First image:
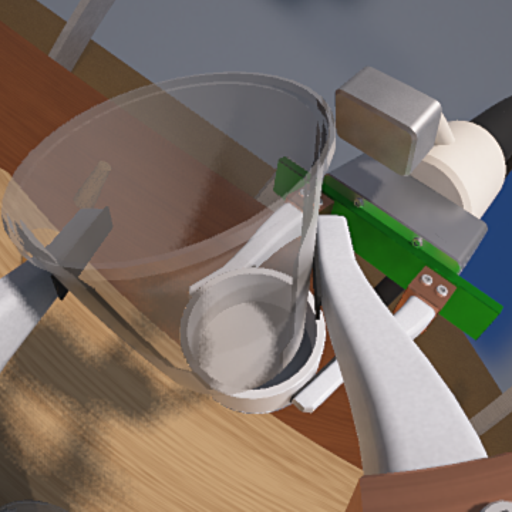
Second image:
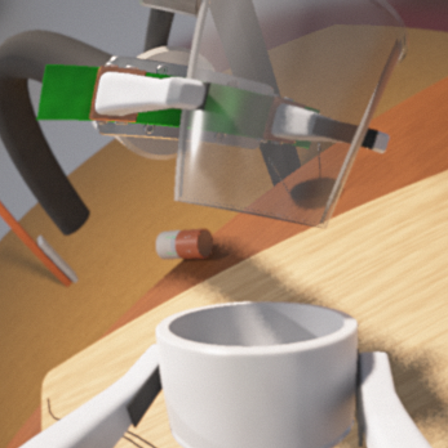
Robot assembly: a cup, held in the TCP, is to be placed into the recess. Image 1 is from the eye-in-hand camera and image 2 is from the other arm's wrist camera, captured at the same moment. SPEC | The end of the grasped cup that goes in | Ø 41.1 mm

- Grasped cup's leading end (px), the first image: x=225, y=324
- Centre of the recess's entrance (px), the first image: x=251, y=328
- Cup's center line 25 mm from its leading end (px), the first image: x=200, y=261
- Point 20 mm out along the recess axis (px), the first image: x=247, y=300
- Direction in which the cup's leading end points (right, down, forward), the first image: [0.12, 0.82, 0.56]
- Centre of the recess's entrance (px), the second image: x=256, y=319
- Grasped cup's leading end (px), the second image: x=250, y=213
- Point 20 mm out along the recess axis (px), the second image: x=255, y=236
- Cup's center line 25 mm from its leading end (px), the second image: x=272, y=123
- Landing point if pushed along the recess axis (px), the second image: x=251, y=309
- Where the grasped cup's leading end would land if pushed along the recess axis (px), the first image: x=234, y=357
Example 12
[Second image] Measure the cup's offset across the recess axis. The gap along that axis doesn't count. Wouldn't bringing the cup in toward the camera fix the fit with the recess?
Yes
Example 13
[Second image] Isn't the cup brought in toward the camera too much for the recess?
No
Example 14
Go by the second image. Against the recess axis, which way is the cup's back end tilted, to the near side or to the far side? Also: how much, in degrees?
4° to the near side
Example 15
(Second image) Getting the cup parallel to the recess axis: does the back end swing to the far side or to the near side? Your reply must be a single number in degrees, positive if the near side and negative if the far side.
-4
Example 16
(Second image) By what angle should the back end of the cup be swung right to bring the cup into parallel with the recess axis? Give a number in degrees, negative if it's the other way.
-11
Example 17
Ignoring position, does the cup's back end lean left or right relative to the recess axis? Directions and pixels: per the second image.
Right
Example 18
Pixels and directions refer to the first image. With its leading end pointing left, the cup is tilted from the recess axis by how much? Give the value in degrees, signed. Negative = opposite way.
-5
